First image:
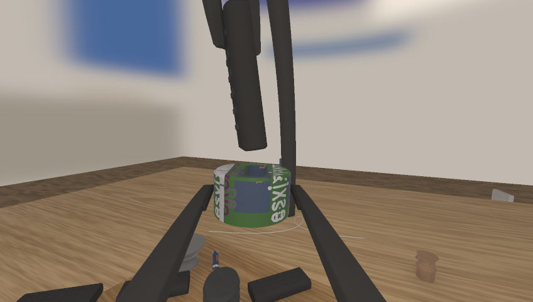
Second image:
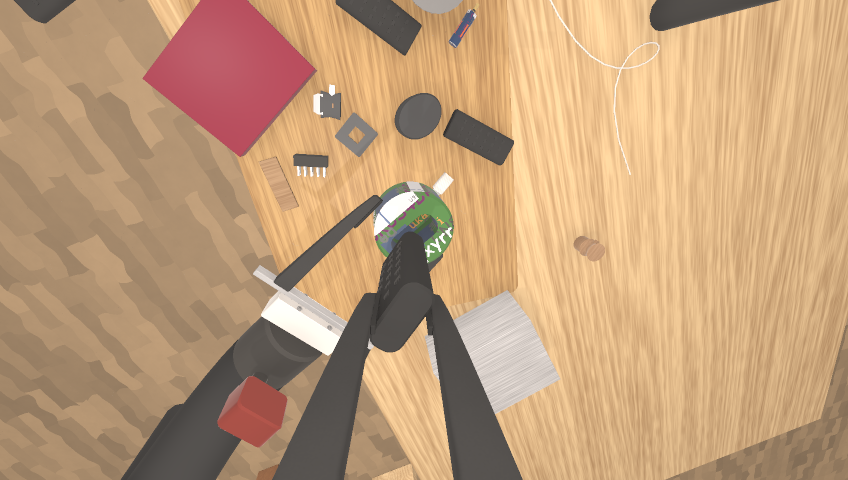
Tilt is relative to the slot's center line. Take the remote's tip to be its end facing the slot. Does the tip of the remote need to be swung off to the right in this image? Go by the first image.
No.
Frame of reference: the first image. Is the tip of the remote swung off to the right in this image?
Yes.
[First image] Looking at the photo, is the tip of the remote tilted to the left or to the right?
To the right.
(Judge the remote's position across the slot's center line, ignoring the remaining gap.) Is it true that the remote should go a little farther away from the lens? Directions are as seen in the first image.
Yes
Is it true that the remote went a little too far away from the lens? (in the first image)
No
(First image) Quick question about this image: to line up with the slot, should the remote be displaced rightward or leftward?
It should be displaced rightward.
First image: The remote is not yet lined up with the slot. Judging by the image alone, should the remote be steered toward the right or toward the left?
Toward the right
